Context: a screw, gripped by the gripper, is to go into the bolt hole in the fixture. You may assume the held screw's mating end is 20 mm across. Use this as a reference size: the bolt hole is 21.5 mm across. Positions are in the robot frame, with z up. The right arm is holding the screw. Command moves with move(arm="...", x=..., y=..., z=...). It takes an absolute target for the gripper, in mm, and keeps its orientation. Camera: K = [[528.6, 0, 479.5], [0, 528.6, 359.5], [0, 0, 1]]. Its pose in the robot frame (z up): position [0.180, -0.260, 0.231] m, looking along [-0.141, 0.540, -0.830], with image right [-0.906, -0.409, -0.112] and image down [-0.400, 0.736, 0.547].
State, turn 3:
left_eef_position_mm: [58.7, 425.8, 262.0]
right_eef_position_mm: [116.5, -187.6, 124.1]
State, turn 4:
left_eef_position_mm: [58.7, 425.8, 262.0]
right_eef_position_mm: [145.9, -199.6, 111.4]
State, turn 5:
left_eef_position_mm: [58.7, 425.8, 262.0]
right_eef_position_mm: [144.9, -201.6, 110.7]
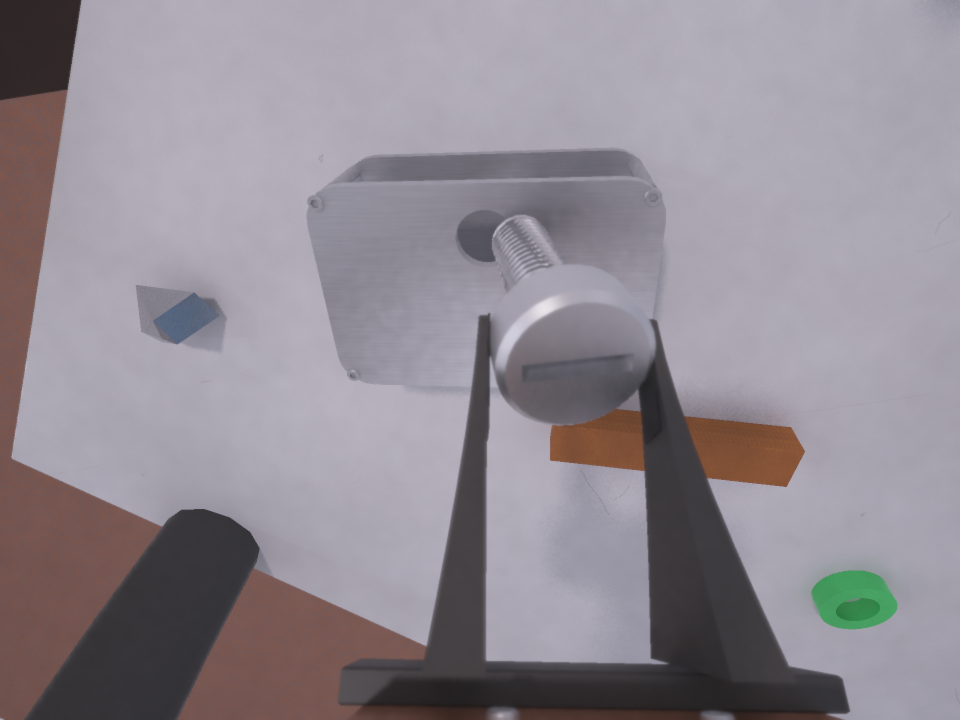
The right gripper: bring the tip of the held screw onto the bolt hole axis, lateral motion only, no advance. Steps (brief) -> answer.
Now at [144.9, -201.6, 110.7]
Move by [10.8, 5.7, 0.0]
x: 144.9 + 10.8 = 155.7
y: -201.6 + 5.7 = -195.9
z: 110.7 + 0.0 = 110.7
Final answer: move(arm="right", x=155.7, y=-195.9, z=110.7)
